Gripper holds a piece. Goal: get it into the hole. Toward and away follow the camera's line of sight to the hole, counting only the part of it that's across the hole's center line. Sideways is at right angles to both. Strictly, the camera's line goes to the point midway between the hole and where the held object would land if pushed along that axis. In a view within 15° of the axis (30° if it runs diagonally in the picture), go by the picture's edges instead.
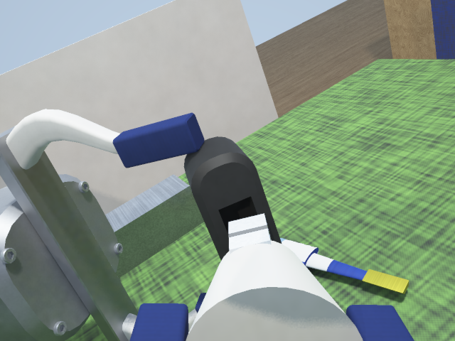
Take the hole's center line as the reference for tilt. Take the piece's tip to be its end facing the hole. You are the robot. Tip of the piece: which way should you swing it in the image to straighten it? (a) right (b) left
b
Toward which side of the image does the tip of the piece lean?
Right
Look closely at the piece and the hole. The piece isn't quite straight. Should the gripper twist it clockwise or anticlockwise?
anticlockwise
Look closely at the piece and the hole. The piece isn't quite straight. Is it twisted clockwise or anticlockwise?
clockwise
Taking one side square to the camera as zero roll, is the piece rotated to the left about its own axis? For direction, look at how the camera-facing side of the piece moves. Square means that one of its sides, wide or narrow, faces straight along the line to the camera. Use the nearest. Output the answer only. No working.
Yes
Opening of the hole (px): (248, 240)
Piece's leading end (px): (257, 256)
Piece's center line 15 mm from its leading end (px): (262, 293)
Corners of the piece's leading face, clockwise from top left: (229, 221), (263, 213), (282, 288), (251, 295)
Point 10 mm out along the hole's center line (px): (259, 259)
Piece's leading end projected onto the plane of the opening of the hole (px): (248, 240)
